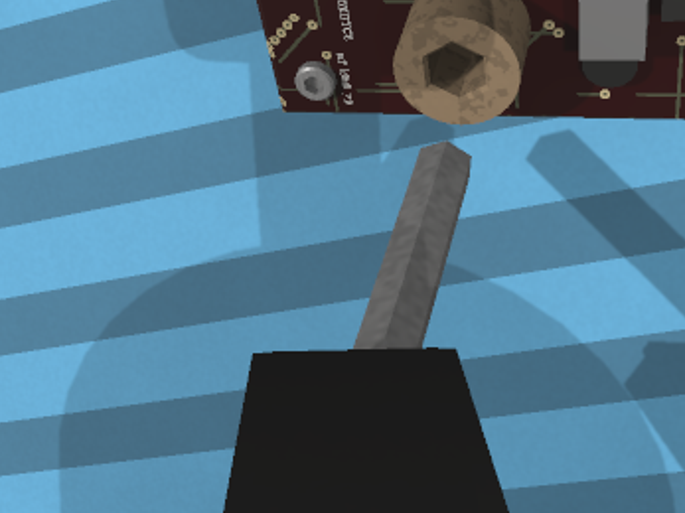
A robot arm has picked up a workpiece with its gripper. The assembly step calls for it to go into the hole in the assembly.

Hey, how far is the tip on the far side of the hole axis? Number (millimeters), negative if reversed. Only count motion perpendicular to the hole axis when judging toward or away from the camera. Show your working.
Tip at [445, 161], hole at [456, 73]
Gap along the axis ≈ 2.1 mm
Pushed straight in, it lands at [449, 149]
Its miss has a component of 75.5 px farther from the camera
Scale that way ≈ 7.65 px/mm
Offset = 75.5 / 7.65 = 9.9 mm
So: 9.9
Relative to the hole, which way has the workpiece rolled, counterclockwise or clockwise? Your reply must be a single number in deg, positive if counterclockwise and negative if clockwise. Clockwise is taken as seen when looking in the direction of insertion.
-9
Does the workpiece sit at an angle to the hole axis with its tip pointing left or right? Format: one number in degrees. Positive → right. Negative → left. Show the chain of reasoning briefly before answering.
Tip at [445, 161]
20 mm back along its center line: [405, 292]
If it were straight, that would be at [409, 295]
The difference has a component of 4.4 px left
At about 10.64 px/mm, that's 4.4 / 10.64 = 0.4 mm
Its back end leans asin(0.4 / 20) = 1° that way, so its tip points right
So: 1
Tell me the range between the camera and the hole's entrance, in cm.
11.3 cm
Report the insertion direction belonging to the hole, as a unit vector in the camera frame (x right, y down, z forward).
[0.22, -0.70, 0.68]
